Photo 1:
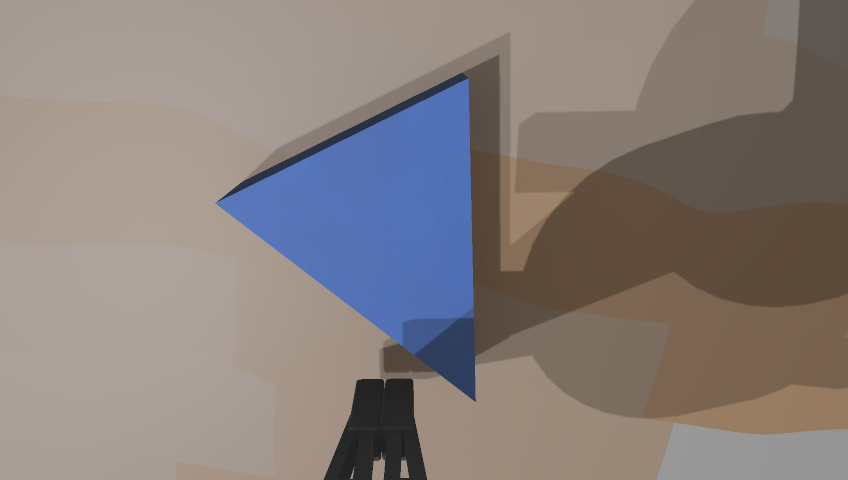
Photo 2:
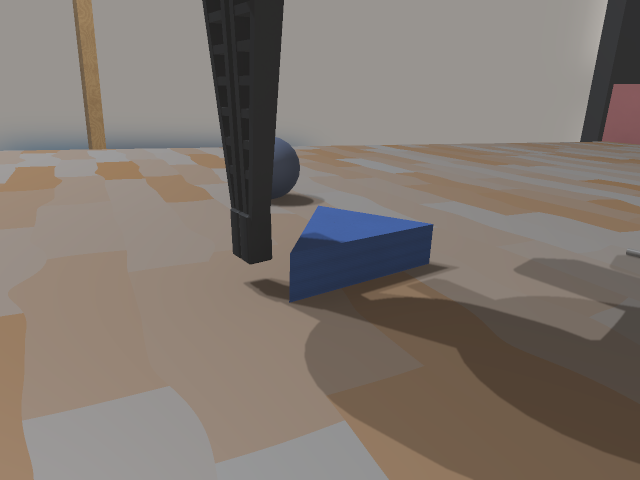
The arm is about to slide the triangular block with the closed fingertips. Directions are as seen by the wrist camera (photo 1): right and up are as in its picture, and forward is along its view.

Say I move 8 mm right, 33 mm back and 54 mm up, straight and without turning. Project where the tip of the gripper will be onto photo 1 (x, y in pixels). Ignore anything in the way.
(421, 133)

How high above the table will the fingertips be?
22 mm

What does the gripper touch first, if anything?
The triangular block

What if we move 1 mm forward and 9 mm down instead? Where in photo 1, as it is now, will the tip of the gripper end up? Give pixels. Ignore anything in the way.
(385, 431)
